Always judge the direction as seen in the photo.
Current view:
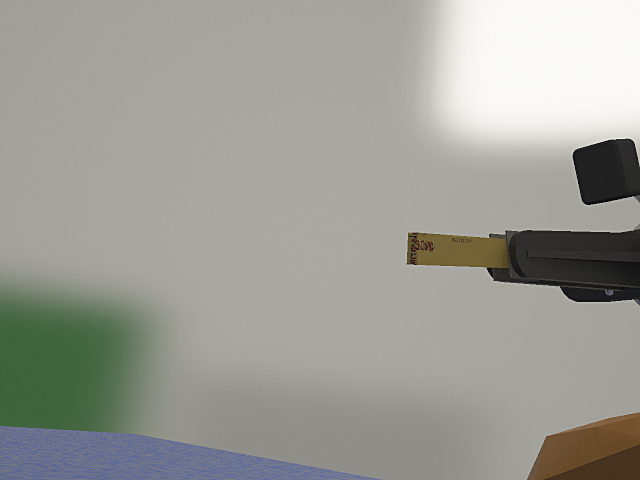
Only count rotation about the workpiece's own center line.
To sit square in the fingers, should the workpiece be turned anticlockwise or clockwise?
anticlockwise
